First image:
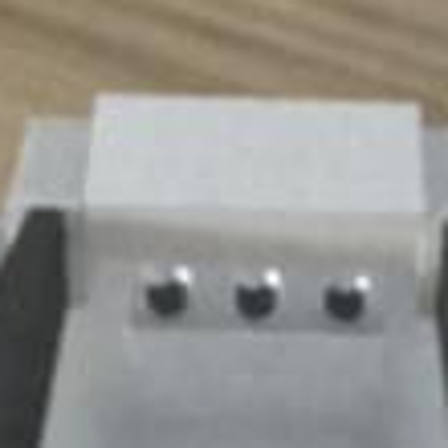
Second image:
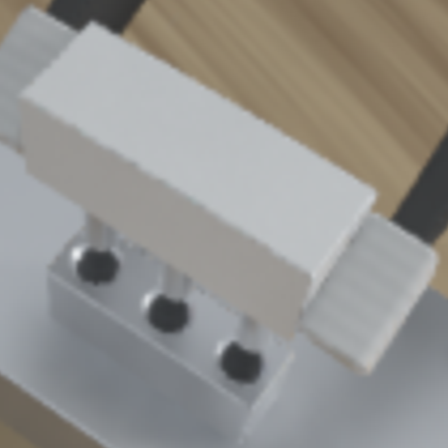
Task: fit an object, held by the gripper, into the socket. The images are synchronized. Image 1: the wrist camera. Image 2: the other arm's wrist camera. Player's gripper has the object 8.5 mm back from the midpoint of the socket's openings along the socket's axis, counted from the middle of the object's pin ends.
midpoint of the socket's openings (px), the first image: (255, 295)
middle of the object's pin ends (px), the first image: (252, 270)
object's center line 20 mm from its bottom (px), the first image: (254, 201)
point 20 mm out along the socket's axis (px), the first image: (258, 231)
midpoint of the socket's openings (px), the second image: (168, 310)
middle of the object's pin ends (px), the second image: (176, 284)
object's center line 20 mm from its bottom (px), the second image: (187, 203)
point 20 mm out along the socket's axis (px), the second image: (178, 238)
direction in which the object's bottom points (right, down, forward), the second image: [0.01, 0.34, 0.94]
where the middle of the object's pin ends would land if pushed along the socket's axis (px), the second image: (172, 312)
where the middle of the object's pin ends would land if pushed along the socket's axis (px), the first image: (251, 295)

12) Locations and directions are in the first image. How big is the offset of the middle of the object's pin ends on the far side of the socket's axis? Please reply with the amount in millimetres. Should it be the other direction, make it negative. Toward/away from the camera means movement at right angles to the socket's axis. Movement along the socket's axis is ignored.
0.0

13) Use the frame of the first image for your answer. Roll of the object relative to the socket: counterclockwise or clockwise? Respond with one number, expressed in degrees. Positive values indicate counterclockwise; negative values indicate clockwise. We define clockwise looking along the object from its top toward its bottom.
0

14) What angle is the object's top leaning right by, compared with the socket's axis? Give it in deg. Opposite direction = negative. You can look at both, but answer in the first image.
0

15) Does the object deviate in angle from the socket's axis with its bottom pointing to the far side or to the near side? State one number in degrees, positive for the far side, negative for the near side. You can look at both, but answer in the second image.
0
